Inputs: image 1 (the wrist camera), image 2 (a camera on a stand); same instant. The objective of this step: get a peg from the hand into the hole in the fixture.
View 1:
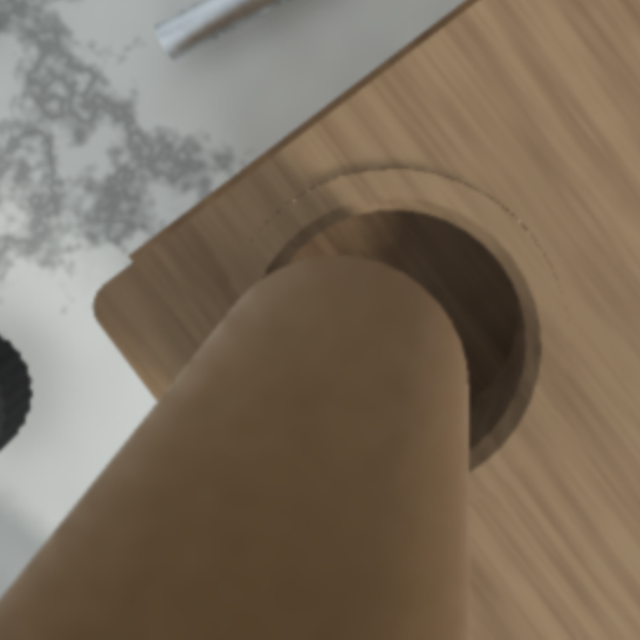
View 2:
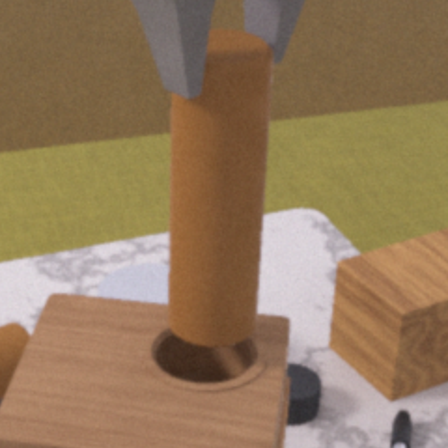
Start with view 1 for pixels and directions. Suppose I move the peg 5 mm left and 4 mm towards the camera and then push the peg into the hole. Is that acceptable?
No. That move goes the wrong way. Shift the peg 5 mm right and 4 mm towards the camera. Then guide it straight in.
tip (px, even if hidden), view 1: [339, 381]
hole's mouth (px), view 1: [393, 345]
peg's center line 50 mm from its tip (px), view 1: [276, 562]
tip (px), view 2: [211, 324]
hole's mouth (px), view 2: [203, 351]
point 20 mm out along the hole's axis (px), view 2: [205, 304]
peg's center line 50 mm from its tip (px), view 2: [216, 201]
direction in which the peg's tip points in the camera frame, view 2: [0.02, 0.84, 0.54]
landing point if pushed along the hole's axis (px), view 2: [211, 341]
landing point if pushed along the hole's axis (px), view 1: [344, 364]
